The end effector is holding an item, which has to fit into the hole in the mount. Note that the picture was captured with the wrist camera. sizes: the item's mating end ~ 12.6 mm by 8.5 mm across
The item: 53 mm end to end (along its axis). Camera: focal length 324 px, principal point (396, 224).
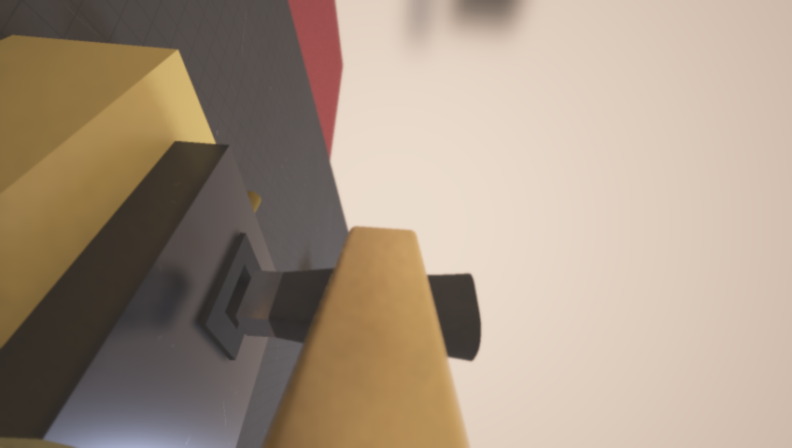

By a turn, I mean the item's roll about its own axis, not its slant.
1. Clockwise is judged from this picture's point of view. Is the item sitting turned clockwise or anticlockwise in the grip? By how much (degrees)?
29° anticlockwise
